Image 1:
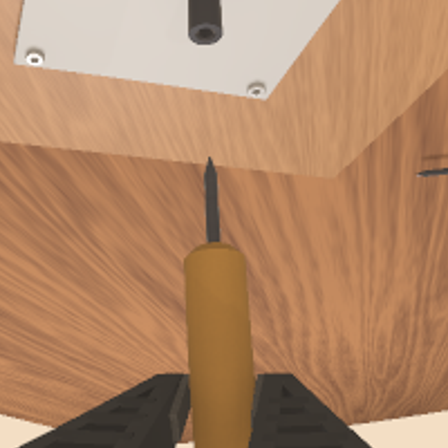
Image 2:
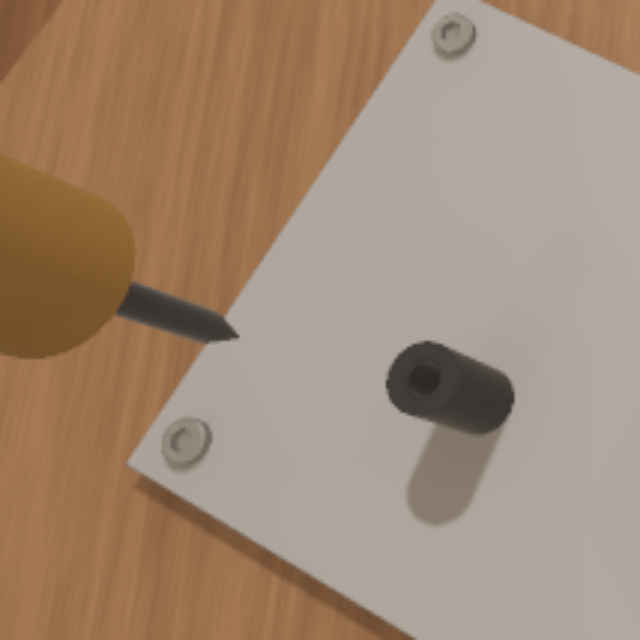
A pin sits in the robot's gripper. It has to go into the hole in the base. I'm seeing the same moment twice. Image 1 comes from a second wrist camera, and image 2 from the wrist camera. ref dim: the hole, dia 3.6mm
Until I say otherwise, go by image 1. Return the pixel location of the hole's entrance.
(205, 34)
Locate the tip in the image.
(209, 157)
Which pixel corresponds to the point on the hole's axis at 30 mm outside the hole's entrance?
(211, 151)
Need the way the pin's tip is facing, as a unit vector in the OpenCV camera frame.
[-0.11, -0.89, 0.44]
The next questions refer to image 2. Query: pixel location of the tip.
(236, 336)
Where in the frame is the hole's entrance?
(422, 378)
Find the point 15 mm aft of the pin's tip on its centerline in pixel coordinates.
(115, 295)
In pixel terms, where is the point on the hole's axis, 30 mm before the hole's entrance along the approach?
(258, 315)
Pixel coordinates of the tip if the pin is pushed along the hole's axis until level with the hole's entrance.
(419, 400)
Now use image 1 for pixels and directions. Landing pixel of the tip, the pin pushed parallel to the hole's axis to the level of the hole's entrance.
(203, 28)
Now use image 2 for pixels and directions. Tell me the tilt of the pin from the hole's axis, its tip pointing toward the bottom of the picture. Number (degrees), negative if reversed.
0
